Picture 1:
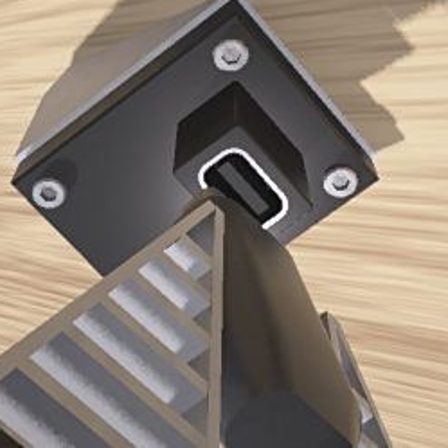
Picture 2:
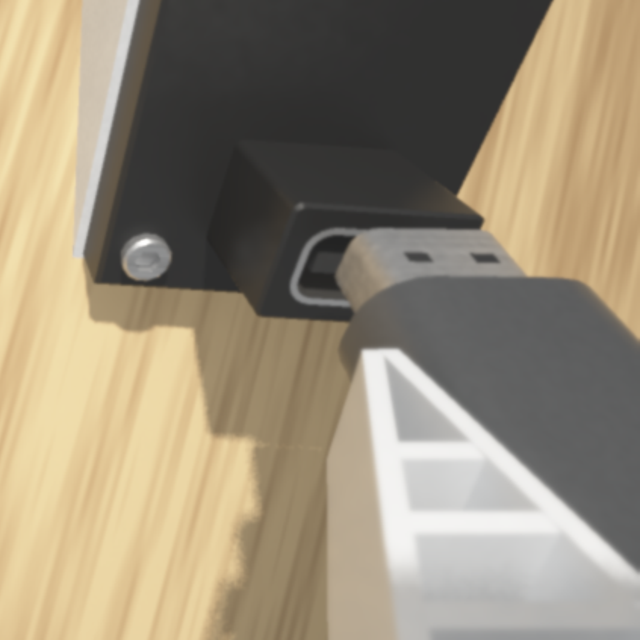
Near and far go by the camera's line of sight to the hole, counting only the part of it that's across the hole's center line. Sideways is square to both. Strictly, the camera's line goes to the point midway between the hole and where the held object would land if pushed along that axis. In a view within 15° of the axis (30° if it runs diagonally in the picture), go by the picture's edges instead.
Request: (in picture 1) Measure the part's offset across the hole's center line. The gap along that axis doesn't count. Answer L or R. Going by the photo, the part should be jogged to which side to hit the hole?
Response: R
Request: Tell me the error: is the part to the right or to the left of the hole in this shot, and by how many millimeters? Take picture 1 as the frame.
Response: To the left, 4 millimeters
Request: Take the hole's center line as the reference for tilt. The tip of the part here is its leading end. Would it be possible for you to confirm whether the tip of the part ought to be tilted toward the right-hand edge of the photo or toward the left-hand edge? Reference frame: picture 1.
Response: It ought to be tilted toward the right-hand edge.
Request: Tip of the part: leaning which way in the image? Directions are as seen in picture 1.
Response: Left
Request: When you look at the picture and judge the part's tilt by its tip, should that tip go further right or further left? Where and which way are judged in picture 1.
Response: The tip should go further right.
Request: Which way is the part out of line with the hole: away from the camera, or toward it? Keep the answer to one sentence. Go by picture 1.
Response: It is out of line away from the camera.
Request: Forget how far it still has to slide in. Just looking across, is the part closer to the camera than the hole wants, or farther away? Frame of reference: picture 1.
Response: farther away
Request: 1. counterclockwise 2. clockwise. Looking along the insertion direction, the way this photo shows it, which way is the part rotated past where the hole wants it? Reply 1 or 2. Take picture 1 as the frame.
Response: 1
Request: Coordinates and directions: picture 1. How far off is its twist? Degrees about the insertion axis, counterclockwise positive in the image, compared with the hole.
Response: +4.2
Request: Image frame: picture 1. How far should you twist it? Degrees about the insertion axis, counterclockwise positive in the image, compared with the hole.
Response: -4.2
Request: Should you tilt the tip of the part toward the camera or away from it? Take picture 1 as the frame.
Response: toward
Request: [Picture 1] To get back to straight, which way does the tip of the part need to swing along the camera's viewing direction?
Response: Toward the camera
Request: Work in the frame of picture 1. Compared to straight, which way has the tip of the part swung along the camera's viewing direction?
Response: Away from the camera
